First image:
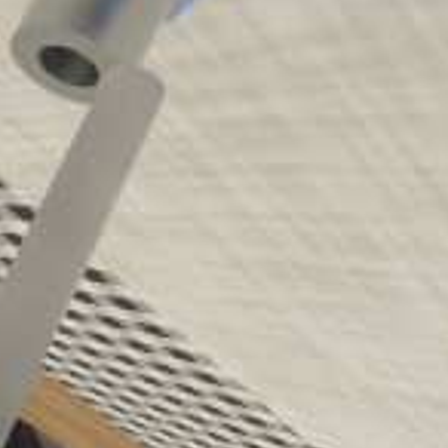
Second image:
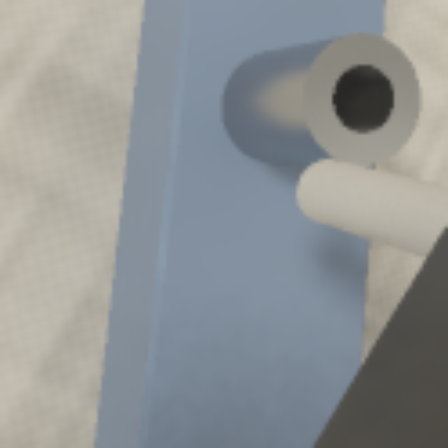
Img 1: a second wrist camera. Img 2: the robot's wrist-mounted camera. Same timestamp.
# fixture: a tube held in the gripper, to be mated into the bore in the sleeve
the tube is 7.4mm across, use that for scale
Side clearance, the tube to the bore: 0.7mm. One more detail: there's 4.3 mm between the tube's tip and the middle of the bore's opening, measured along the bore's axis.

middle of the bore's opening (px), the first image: x=68, y=66
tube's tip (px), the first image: x=135, y=85
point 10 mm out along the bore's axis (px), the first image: x=36, y=128
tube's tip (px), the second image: x=325, y=190
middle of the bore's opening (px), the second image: x=364, y=98
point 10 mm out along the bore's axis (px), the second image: x=402, y=95
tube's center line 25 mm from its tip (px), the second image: x=436, y=222
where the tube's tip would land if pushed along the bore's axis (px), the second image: x=310, y=189
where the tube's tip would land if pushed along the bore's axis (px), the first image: x=149, y=56

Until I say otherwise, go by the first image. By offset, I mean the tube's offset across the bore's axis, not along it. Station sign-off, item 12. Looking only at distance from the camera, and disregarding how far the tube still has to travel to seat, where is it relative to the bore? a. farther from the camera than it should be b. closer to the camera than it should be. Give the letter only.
b

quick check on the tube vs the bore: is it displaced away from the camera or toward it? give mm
toward the camera, 10.2 mm

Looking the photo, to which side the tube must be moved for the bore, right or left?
Left

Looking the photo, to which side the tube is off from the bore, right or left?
Right

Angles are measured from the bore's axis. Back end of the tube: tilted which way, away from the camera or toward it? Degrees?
Toward the camera, 5.7°

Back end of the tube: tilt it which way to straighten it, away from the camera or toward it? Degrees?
Away from the camera, 5.7°
